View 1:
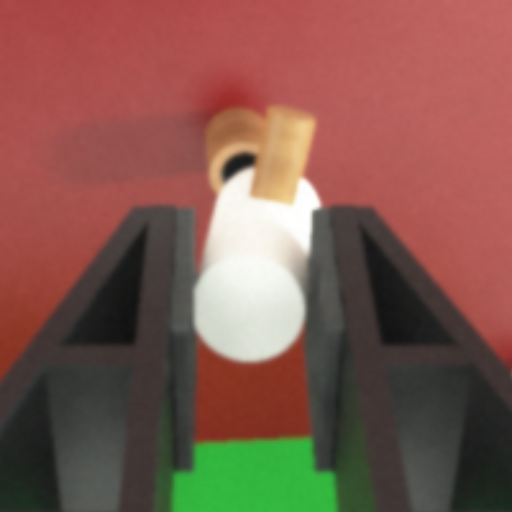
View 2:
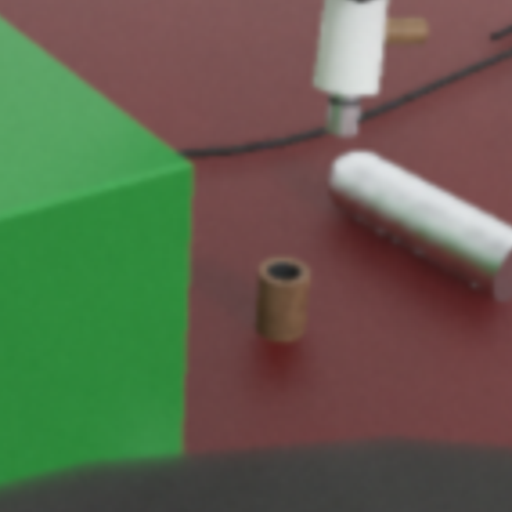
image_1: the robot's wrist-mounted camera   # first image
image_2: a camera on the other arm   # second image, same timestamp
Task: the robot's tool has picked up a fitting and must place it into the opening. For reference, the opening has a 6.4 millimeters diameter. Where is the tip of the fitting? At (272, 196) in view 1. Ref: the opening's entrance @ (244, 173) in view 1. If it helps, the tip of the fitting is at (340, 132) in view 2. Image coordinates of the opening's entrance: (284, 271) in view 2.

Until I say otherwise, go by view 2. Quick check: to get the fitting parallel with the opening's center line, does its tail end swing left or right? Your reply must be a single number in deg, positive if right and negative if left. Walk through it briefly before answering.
Tip at (340, 132)
20 mm back along its center line: (353, 21)
If it were straight, that would be at (351, 28)
The difference has a component of 2.2 px right
At about 5.71 px/mm, that's 2.2 / 5.71 = 0.4 mm
Its tail end leans asin(0.4 / 20) = 1° that way, so its tip points left
So: -1
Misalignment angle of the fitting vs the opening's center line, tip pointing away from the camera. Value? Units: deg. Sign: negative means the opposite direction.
-13
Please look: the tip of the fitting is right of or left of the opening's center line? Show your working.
Tip at (340, 132), opening at (284, 271)
Gap along the axis ≈ 27.4 mm
Pushed straight in, it lands at (326, 260)
Its miss has a component of 41.2 px right
Scale that way ≈ 5.23 px/mm
Offset = 41.2 / 5.23 = 7.9 mm
So: Right
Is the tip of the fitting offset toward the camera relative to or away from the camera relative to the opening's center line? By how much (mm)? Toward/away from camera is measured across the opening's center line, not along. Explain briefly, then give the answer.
View 2: tip at (340, 132), opening at (284, 271)
View 1: tip at (272, 196), opening at (244, 173)
Let g be the gap along the axis, d the offset away from view 2's camera, and s the offset to the right in view 2
s ≈ 7.9 mm
In view 2 it looks 25.9 mm out along the axis: 0.85 g + 0.53 d - 0.01 s = 25.9
In view 1 it looks 3.2 mm out along the axis: 0.42 g - 0.7 d - 0.58 s = 3.2
Solving: g = 27.3 mm, d = 5.3 mm
So: Away, 5.3 mm
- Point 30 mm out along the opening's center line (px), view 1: (264, 276)
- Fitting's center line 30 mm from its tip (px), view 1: (253, 284)
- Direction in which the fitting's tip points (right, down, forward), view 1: [0.10, -0.37, 0.92]
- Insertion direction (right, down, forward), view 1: [-0.07, -0.51, 0.86]
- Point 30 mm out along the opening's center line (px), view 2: (296, 128)
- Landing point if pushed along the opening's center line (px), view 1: (251, 110)
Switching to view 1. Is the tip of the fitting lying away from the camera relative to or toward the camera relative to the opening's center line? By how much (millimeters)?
Toward, 9.0 mm
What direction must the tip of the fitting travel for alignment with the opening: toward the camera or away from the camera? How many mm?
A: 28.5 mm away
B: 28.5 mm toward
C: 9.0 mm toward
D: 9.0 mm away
D
